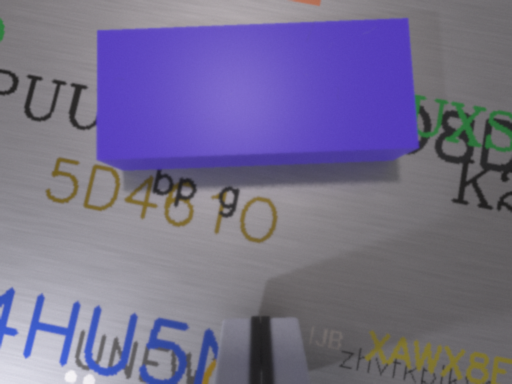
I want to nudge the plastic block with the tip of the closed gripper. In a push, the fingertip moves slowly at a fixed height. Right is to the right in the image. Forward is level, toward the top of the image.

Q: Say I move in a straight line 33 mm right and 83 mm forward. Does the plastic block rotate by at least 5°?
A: Yes
